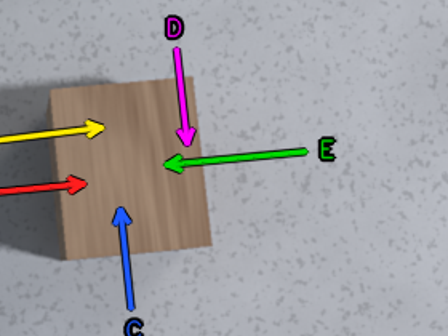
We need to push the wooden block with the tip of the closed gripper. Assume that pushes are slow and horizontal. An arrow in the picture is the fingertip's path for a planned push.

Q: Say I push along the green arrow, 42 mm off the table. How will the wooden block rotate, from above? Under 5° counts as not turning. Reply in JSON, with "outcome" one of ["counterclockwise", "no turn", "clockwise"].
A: {"outcome": "no turn"}
